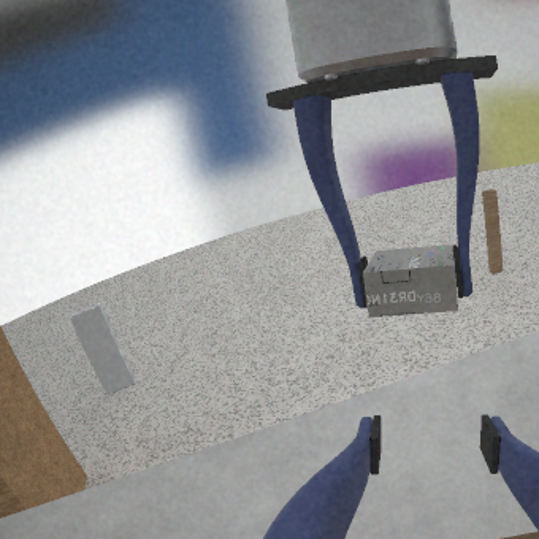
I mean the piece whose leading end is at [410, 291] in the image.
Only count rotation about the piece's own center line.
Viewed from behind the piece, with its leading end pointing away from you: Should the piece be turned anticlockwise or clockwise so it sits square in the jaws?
Clockwise

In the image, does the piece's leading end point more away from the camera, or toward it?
Toward

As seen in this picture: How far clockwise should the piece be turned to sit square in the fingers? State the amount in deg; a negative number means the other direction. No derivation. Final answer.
-2
